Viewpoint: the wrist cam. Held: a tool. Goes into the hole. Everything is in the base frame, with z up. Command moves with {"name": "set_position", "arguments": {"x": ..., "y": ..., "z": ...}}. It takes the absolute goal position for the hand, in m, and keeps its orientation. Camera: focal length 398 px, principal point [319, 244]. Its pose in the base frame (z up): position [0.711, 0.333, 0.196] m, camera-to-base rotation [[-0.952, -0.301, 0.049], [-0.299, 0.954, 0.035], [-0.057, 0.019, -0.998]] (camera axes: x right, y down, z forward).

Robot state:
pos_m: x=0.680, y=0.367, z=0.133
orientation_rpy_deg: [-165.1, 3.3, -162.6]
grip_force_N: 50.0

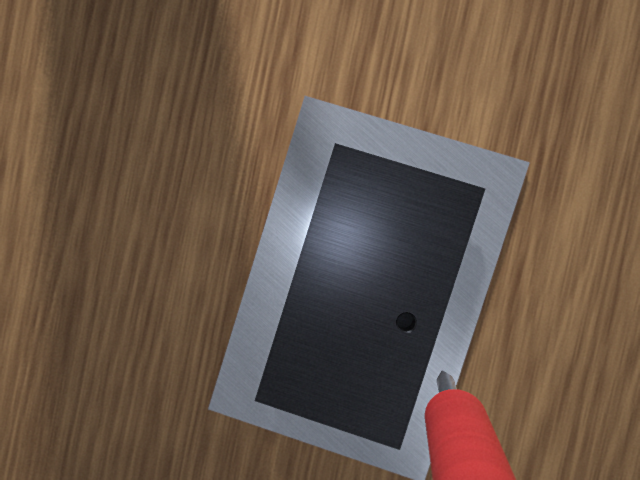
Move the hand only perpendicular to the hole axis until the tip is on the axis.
{"name": "set_position", "arguments": {"x": 0.683, "y": 0.365, "z": 0.133}}
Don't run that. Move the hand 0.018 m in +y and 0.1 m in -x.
{"name": "set_position", "arguments": {"x": 0.580, "y": 0.385, "z": 0.133}}
